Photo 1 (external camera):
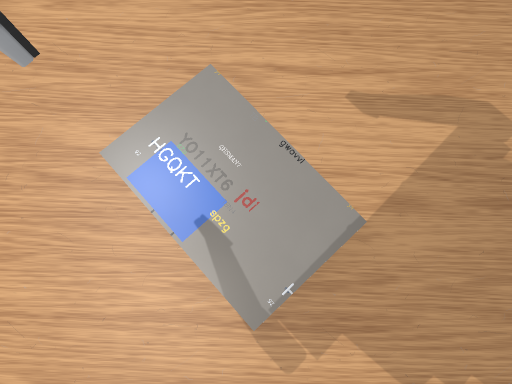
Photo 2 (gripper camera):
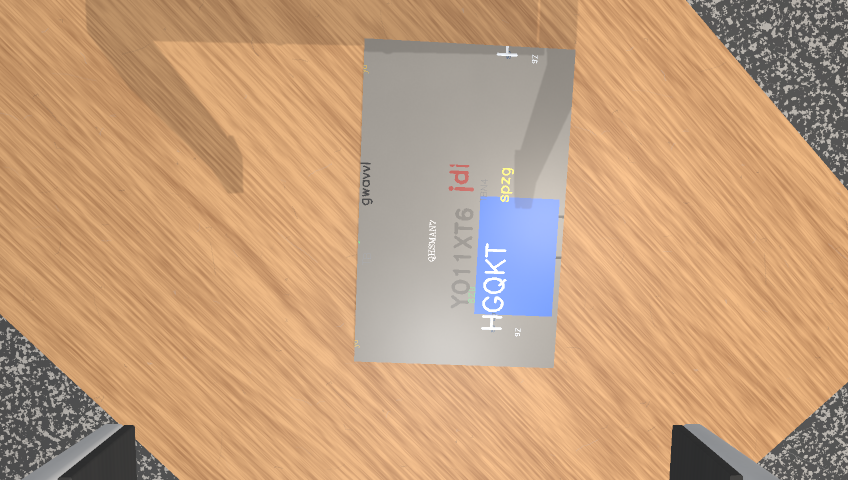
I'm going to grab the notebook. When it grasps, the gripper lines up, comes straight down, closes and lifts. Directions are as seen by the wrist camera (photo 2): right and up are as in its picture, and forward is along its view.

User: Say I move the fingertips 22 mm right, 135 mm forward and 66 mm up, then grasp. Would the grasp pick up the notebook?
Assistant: Yes

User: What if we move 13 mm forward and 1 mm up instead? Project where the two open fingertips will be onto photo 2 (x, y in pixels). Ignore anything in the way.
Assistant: (171, 430) and (641, 430)

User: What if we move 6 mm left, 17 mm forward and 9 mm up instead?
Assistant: (155, 388) and (609, 389)
